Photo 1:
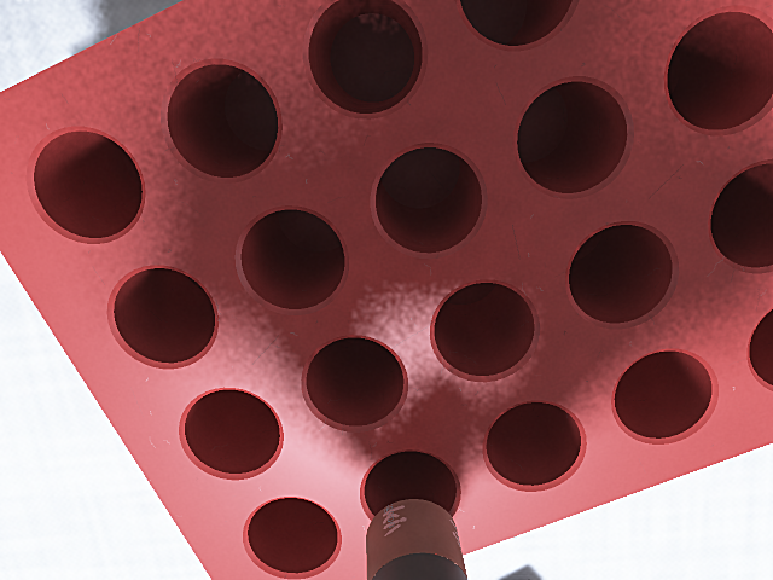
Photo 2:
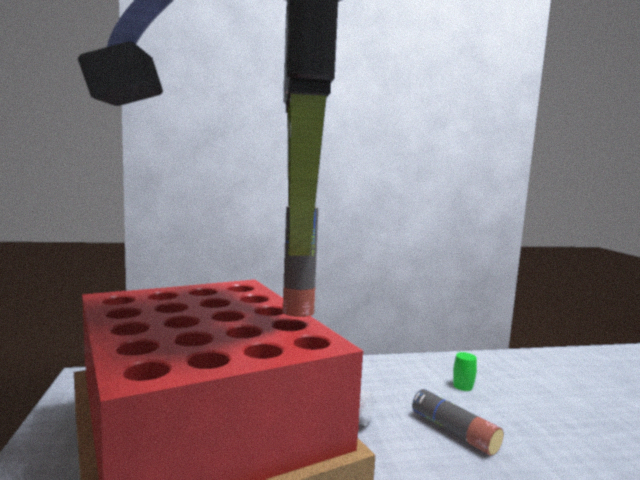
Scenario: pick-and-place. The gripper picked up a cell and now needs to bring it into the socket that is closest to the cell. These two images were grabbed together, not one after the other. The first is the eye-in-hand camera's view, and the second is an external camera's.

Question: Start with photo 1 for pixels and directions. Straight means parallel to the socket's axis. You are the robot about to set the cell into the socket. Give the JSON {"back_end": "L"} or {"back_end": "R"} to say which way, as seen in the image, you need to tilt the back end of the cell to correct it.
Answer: {"back_end": "L"}

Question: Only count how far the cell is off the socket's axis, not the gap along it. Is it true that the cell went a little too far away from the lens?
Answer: Yes

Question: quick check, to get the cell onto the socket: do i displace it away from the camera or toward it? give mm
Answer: toward the camera, 5.7 mm
